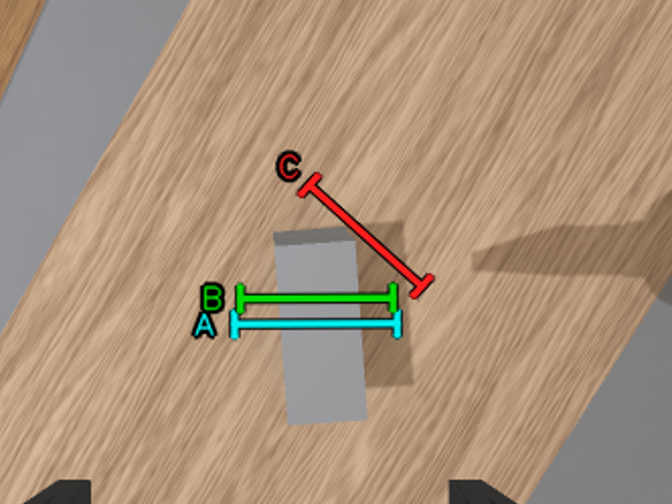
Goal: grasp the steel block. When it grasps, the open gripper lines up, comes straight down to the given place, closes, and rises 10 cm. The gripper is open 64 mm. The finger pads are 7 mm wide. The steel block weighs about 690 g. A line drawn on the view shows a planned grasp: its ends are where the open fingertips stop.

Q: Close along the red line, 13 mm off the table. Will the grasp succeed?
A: No
